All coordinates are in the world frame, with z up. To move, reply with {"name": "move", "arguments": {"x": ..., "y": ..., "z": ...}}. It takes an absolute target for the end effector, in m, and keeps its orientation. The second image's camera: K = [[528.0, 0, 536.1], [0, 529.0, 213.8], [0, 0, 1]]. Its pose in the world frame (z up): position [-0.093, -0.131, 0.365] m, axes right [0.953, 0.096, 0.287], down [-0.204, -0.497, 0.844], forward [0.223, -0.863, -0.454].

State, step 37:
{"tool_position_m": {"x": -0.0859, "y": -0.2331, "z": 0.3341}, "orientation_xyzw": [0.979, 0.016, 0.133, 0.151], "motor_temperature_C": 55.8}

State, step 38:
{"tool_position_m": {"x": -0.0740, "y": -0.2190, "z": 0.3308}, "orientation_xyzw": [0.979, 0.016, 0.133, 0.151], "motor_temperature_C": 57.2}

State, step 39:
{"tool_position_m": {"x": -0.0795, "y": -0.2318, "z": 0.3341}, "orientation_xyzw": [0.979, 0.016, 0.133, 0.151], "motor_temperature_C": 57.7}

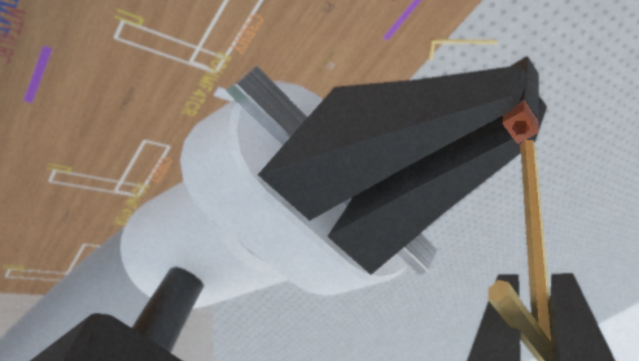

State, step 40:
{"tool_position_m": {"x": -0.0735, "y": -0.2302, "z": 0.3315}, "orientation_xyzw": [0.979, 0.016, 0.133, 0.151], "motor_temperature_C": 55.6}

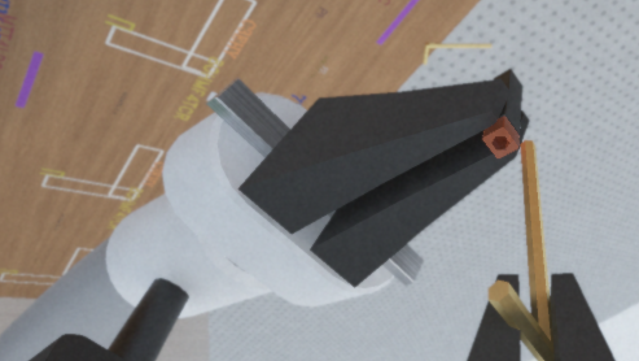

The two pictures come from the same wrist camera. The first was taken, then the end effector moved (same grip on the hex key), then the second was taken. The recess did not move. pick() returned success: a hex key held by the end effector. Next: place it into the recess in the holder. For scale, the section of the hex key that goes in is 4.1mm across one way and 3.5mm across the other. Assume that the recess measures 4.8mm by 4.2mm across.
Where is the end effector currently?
{"x": -0.0735, "y": -0.2302, "z": 0.3315}
